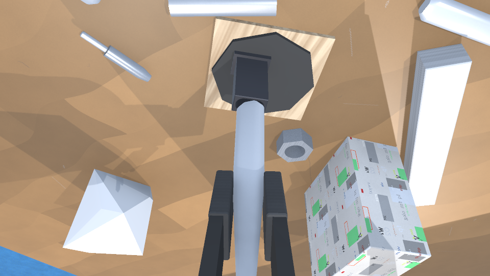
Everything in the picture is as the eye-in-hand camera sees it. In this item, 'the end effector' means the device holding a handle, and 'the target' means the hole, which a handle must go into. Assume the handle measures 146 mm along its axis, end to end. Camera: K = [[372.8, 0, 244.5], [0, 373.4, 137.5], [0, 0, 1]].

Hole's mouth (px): (249, 105)
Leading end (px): (250, 104)
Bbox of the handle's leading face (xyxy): [242, 100, 258, 108]
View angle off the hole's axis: 44°
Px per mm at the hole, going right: 1.7
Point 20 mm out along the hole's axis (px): (249, 131)
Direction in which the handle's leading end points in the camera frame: [0.03, -0.79, 0.61]
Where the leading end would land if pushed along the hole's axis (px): (250, 103)
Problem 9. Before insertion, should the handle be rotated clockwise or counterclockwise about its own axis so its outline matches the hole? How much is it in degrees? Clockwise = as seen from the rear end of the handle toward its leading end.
Clockwise, 28°
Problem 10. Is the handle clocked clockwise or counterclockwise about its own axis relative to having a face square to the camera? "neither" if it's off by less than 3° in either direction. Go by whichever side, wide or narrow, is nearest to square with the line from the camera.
Counterclockwise
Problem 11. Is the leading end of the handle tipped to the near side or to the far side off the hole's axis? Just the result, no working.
Near side
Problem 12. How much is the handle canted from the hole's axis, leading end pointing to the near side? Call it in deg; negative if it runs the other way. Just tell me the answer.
+3
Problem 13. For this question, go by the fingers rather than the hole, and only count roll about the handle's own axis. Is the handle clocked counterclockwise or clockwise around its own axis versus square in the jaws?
Counterclockwise
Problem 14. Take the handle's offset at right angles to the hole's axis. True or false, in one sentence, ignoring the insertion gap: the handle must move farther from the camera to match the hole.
True, it must move farther from the camera.
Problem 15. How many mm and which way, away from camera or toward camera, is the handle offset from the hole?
2.1 mm toward the camera.
